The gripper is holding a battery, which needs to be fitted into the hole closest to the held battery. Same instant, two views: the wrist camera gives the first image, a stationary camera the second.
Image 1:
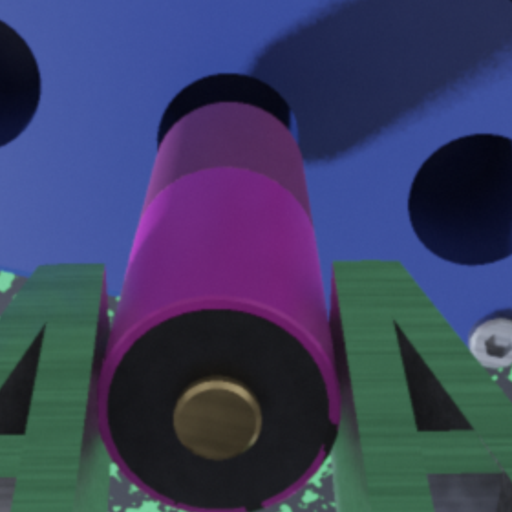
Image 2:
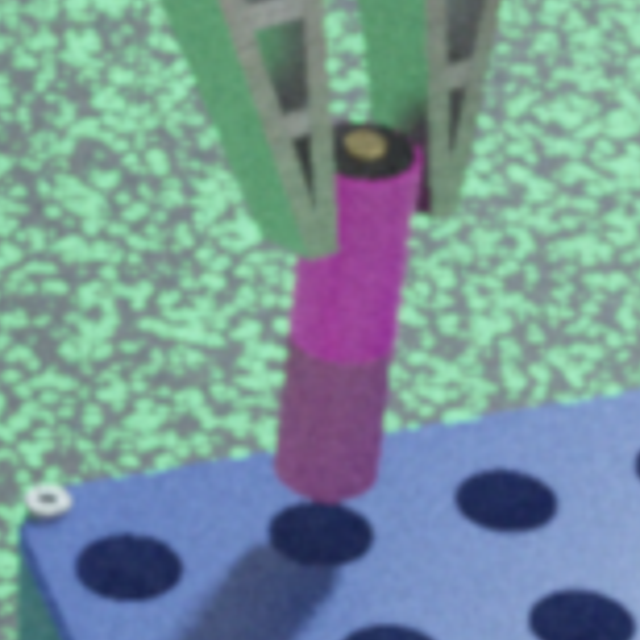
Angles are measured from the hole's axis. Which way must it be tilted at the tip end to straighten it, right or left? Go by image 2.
right
